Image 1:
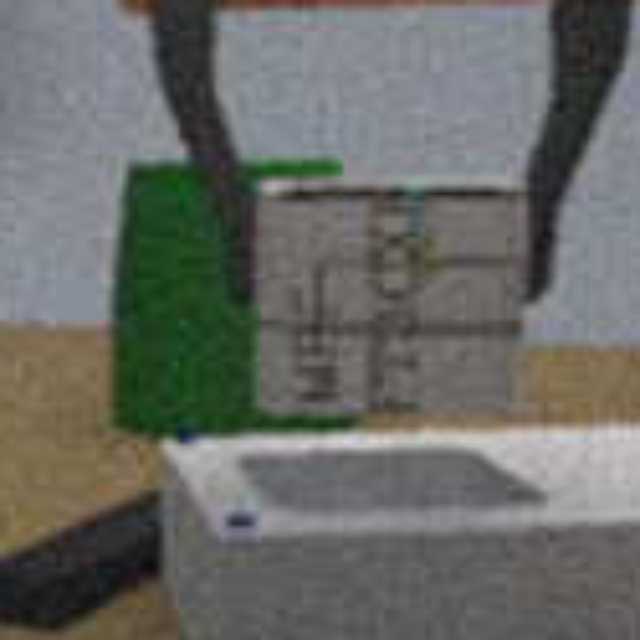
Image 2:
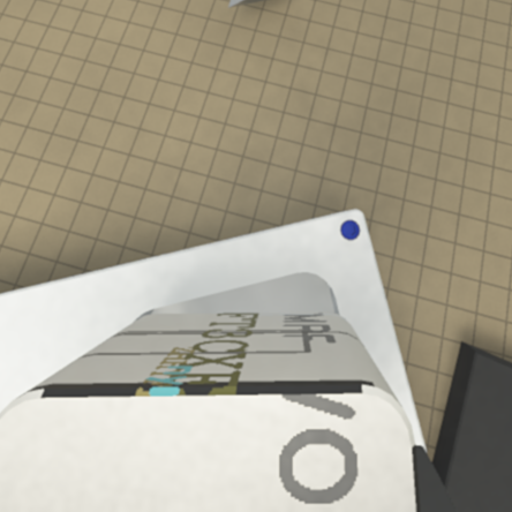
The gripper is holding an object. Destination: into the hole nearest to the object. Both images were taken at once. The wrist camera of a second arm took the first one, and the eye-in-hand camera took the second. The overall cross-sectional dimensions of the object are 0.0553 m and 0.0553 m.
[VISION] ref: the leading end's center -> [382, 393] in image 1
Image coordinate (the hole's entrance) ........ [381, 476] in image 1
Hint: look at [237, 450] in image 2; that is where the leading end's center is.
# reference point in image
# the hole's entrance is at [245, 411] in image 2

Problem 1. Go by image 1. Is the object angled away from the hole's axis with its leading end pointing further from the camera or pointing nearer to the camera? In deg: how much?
0.0°
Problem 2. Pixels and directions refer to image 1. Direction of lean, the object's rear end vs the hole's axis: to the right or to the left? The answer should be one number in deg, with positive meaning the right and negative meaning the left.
-0.1
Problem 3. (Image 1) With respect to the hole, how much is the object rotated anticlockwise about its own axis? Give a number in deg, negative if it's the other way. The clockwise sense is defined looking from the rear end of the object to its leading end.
-12.7
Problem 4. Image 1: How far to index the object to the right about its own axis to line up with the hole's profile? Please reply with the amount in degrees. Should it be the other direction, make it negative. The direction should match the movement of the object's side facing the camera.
12.7
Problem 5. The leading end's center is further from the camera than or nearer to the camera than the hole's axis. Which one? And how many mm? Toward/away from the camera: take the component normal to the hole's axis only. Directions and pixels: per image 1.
Further, 0.2 mm
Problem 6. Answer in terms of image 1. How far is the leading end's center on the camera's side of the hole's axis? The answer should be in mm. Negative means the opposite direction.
-0.2
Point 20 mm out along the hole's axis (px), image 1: [382, 389]
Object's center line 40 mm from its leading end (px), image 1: [384, 215]
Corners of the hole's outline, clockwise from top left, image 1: [227, 452], [468, 445], [564, 505], [276, 514]
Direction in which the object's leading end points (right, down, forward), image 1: [0.02, 0.99, 0.13]
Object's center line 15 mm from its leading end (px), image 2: [227, 493]
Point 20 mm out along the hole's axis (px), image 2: [237, 452]
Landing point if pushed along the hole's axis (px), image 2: [245, 412]
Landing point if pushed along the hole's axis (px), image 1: [381, 476]
